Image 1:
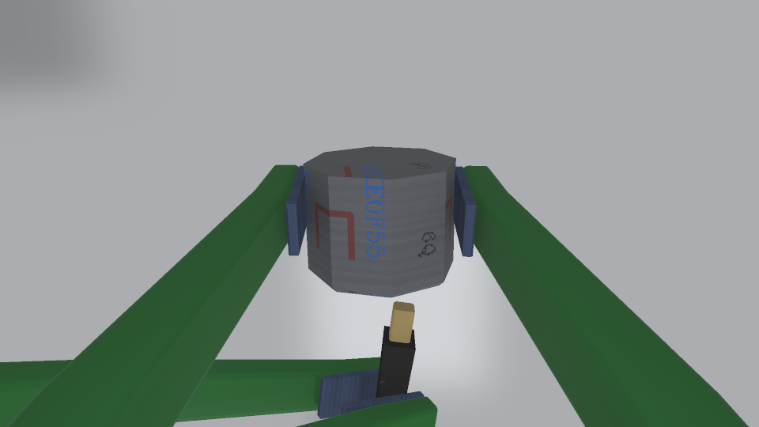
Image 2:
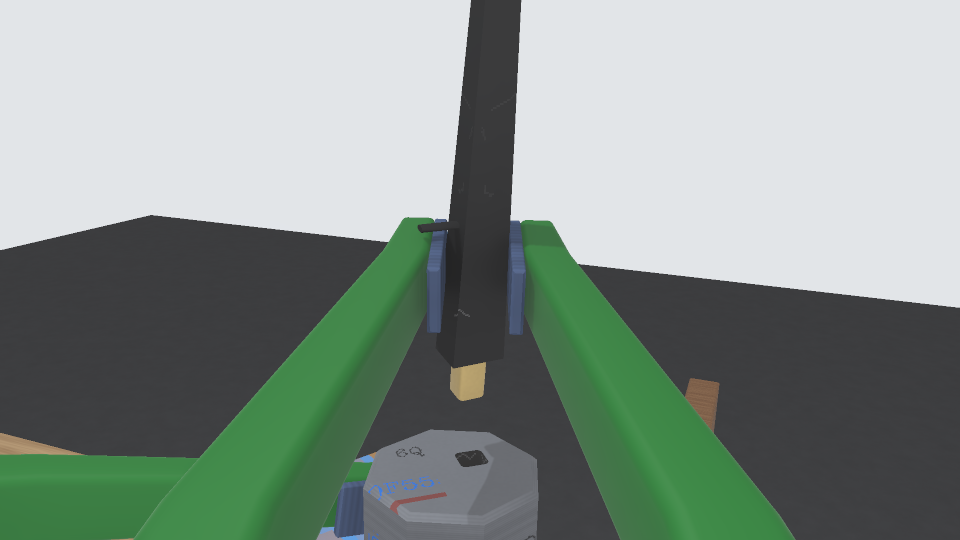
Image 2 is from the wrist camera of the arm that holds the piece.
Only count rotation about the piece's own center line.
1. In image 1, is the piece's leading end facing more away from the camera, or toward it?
Toward

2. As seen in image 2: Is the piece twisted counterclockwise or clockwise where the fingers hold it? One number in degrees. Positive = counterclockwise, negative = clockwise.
27

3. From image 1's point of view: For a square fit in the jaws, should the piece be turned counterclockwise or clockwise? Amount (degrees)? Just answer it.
Counterclockwise, 27 degrees

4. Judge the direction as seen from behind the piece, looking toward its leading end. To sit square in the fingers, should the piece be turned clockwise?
Yes
